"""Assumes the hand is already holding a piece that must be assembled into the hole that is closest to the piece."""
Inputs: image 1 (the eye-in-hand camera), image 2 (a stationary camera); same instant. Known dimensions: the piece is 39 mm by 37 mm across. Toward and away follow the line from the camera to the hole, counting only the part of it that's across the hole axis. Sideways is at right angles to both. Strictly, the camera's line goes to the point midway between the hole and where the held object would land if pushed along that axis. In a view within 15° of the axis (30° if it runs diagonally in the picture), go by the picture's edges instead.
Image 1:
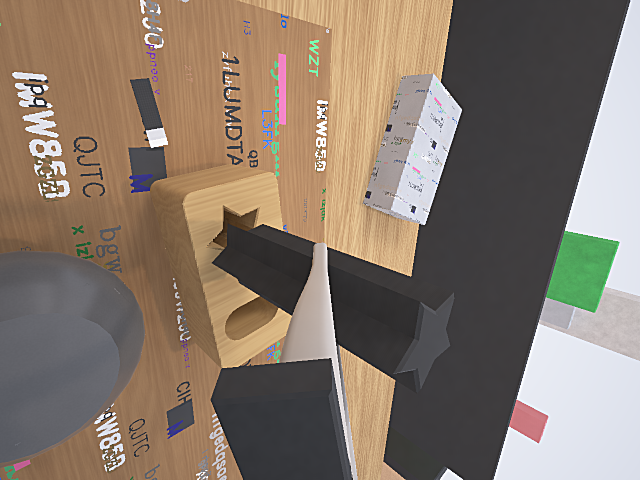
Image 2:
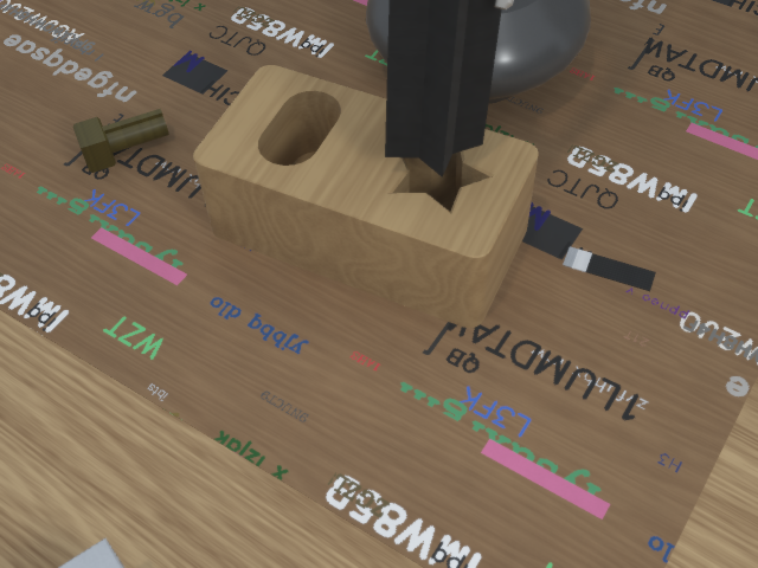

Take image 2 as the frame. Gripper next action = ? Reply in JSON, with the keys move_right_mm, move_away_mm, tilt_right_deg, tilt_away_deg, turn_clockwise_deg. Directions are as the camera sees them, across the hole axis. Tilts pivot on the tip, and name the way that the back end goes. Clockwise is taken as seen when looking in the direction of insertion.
{"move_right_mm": 3.3, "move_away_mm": -7.0, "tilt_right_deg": -2, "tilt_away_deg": -1, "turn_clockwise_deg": 0}
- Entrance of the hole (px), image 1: x=239, y=234
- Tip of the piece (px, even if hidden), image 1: x=241, y=250
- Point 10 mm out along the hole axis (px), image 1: x=248, y=238
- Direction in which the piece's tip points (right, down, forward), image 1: [-0.68, -0.23, 0.69]
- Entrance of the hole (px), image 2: x=438, y=171
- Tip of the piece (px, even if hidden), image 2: x=430, y=141
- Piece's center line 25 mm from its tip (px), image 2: x=434, y=93
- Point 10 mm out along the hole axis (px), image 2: x=438, y=153
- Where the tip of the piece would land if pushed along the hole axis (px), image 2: x=430, y=158
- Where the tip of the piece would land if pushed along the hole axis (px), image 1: x=233, y=246
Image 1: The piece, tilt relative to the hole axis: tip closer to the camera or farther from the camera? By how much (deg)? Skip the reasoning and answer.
2° farther
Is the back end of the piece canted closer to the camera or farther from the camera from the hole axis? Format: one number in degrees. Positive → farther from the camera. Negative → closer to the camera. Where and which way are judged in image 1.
-2
